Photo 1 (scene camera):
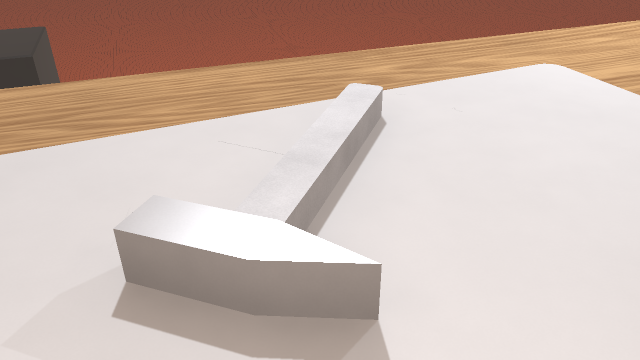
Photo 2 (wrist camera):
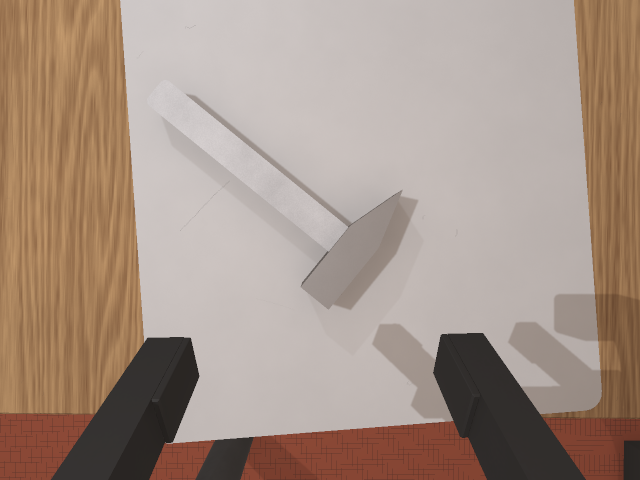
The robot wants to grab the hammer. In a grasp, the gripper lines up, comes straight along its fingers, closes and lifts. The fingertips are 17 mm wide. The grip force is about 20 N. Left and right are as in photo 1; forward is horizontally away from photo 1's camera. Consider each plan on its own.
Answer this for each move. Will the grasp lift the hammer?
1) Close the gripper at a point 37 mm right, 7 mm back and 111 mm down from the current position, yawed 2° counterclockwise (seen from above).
No
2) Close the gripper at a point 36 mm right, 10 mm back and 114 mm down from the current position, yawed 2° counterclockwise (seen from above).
No
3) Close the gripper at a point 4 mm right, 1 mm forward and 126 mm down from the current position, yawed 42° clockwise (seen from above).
Yes
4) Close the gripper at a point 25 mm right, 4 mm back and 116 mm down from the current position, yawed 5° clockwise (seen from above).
Yes
